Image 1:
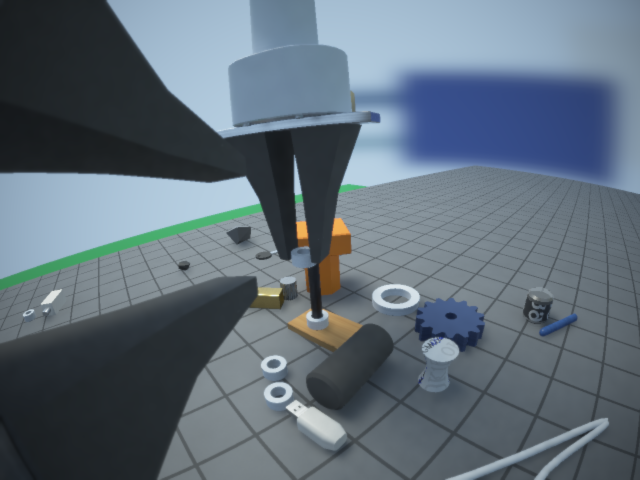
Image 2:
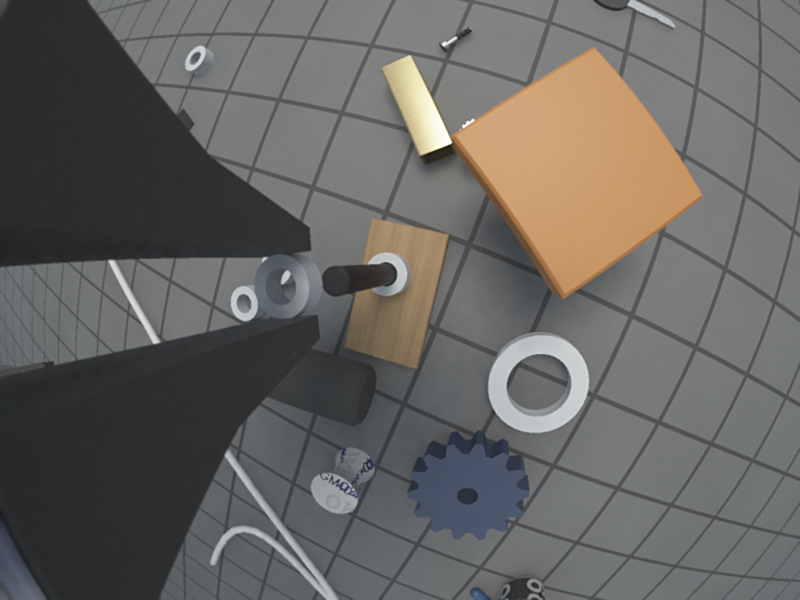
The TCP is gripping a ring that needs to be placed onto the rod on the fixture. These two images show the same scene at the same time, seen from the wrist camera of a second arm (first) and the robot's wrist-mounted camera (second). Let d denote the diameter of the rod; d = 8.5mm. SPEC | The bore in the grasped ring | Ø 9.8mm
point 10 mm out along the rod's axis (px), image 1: (311, 243)
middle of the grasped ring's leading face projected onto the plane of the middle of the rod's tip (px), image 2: (296, 284)
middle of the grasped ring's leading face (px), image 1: (304, 262)
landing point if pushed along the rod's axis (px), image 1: (304, 263)

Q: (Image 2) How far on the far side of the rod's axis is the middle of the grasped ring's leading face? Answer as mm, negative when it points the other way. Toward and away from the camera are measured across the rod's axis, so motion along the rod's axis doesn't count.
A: 11.9
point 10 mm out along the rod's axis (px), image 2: (317, 283)
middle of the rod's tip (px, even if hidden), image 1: (312, 256)
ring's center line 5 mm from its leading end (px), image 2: (286, 285)
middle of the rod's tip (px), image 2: (334, 281)
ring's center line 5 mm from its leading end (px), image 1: (304, 256)
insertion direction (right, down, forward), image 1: [0.06, 0.94, 0.34]
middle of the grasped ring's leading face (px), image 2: (295, 284)
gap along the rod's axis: 0.3 mm
